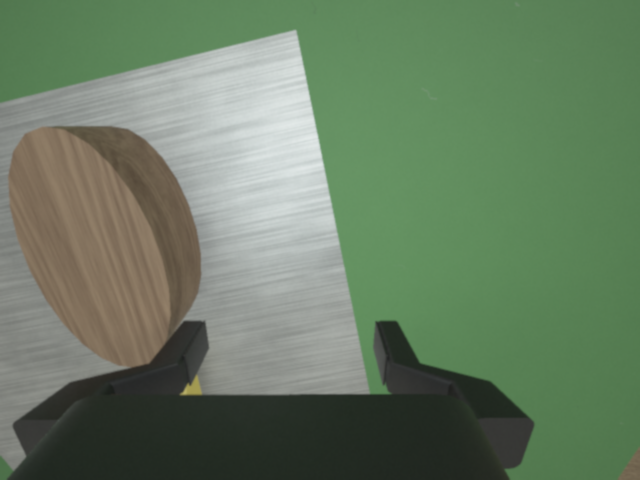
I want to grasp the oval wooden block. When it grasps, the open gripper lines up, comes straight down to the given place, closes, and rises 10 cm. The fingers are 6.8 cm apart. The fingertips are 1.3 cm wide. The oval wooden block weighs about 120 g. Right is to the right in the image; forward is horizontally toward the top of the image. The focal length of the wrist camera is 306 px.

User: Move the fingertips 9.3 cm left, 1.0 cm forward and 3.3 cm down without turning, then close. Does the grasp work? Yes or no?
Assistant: No
